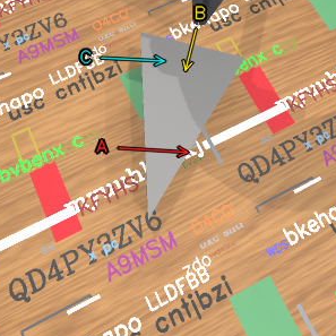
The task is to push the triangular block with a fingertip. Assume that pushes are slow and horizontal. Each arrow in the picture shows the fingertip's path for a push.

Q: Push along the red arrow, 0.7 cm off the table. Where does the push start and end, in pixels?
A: From (118, 148) to (187, 152)

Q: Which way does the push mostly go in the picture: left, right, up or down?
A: right

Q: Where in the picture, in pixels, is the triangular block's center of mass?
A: (175, 107)

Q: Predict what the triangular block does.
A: It slides, and turns counterclockwise by about 45° (seen from above).
